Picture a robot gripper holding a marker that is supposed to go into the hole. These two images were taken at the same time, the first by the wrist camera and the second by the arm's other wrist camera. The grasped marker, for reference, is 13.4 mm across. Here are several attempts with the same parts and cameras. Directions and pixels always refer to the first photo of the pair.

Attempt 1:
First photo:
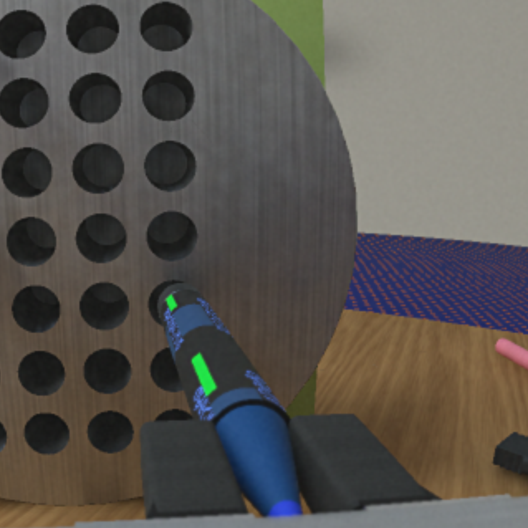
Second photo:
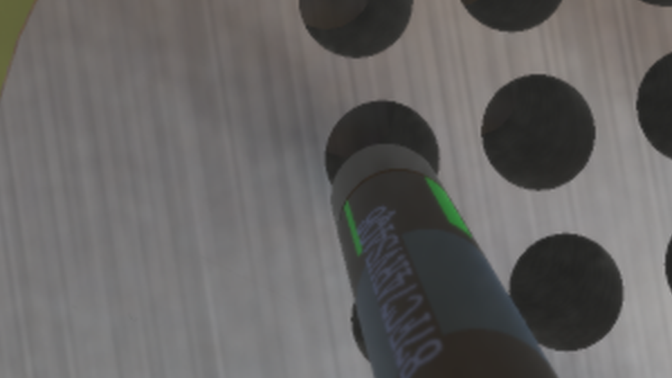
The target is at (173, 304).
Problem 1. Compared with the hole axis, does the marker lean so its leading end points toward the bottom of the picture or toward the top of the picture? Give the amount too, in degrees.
Down, 3°
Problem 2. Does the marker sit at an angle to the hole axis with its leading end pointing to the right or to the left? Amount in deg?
Left, 2°
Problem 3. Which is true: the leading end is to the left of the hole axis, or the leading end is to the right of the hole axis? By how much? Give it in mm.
Right, 1.6 mm
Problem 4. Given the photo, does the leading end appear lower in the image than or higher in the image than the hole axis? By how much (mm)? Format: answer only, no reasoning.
Higher, 2.2 mm
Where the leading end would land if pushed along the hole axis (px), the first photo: (178, 297)

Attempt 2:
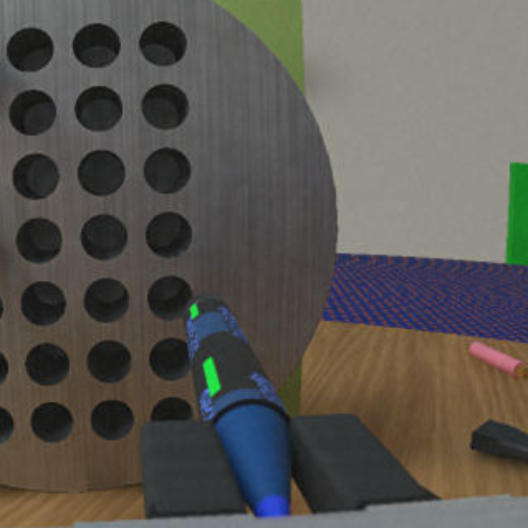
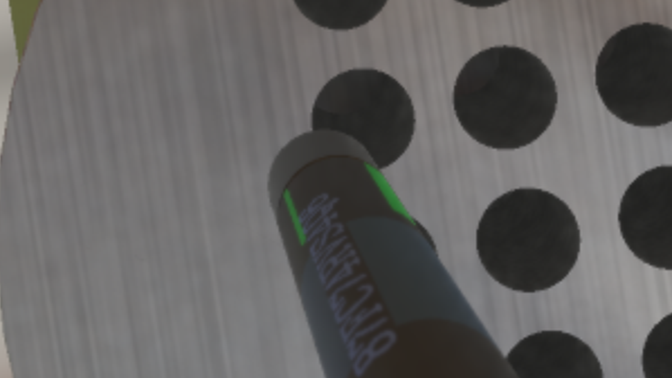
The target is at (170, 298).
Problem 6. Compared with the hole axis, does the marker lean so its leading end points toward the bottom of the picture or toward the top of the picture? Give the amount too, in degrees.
Down, 2°
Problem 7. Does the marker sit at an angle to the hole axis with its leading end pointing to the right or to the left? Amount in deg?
Right, 4°
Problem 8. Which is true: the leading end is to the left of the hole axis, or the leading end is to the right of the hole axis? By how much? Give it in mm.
Right, 8.0 mm
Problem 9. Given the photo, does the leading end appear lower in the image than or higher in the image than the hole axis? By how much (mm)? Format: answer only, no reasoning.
Higher, 0.2 mm
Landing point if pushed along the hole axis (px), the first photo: (194, 297)

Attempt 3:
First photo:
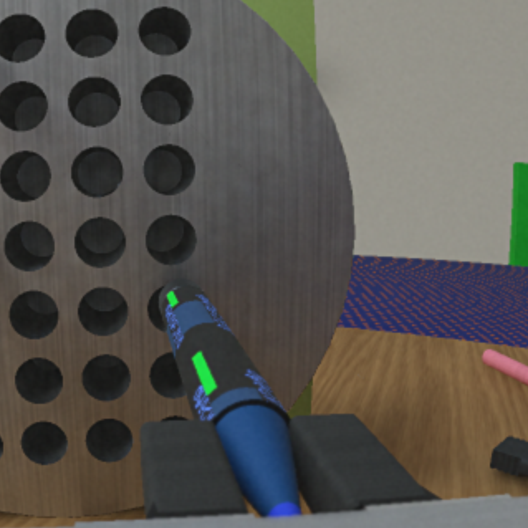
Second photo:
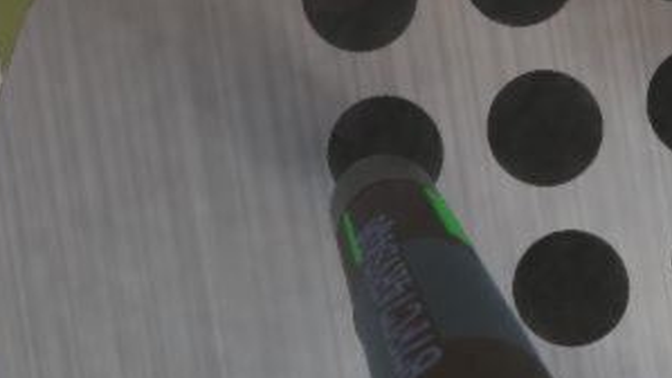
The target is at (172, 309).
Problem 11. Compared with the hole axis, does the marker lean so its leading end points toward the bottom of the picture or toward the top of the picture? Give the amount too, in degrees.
Up, 1°
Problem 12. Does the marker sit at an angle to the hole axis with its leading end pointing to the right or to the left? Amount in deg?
0°
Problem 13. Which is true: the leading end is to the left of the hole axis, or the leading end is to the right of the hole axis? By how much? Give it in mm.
Right, 1.8 mm
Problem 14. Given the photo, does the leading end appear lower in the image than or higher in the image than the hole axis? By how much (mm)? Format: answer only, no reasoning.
Higher, 4.0 mm
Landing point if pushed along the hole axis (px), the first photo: (178, 295)

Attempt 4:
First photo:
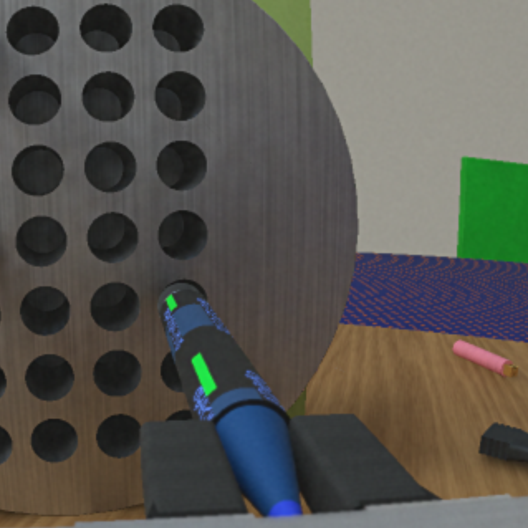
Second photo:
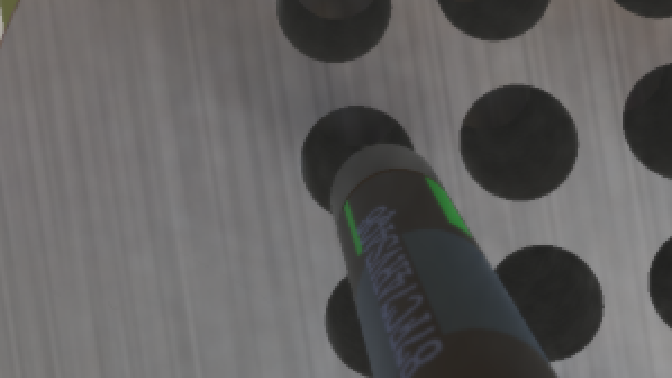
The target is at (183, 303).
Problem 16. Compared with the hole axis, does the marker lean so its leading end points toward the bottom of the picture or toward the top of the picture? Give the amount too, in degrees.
0°
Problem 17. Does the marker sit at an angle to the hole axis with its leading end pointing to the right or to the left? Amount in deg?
Right, 5°
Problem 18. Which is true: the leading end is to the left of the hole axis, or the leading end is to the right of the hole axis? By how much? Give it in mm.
Left, 3.0 mm
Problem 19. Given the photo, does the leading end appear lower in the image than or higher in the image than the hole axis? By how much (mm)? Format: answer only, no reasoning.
Higher, 1.5 mm
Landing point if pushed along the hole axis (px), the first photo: (174, 298)

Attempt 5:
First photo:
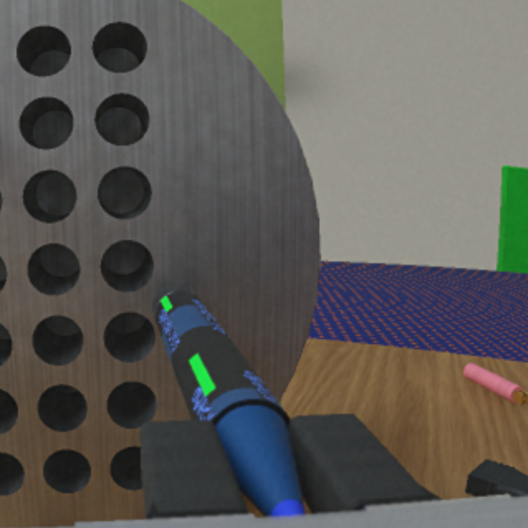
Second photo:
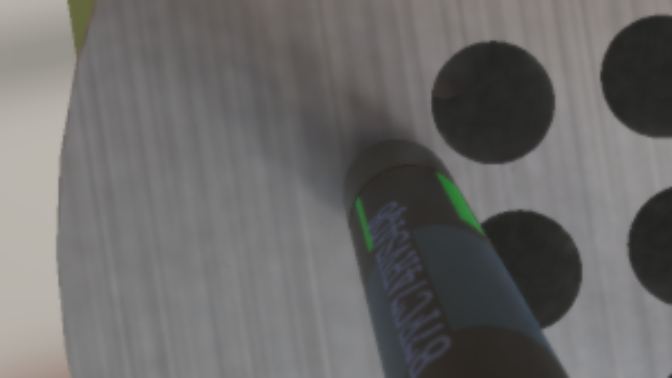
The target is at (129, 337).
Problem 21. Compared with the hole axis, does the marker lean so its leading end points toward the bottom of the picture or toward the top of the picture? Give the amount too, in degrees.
0°
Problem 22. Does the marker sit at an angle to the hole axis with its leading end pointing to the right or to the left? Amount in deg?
0°
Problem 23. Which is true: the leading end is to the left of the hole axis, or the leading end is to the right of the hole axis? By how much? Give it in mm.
Right, 13.0 mm
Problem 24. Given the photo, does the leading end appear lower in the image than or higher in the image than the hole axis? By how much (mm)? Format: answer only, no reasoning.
Higher, 9.1 mm
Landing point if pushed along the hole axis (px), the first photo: (175, 306)

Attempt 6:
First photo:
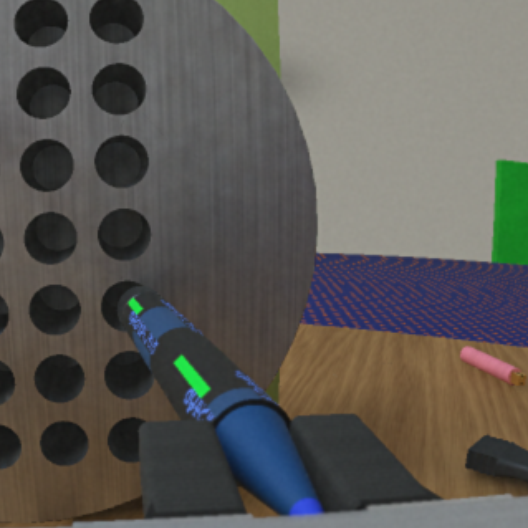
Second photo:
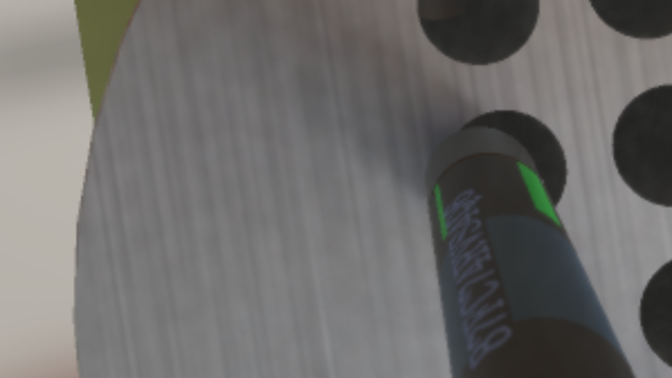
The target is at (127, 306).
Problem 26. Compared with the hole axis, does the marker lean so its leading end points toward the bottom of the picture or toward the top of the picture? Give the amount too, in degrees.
0°
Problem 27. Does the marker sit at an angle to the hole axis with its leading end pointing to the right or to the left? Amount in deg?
Left, 5°
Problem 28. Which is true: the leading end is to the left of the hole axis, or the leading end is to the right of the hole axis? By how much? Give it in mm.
Right, 3.6 mm
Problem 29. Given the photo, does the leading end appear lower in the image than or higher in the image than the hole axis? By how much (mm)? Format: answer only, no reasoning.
Lower, 0.1 mm
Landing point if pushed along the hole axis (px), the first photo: (139, 306)
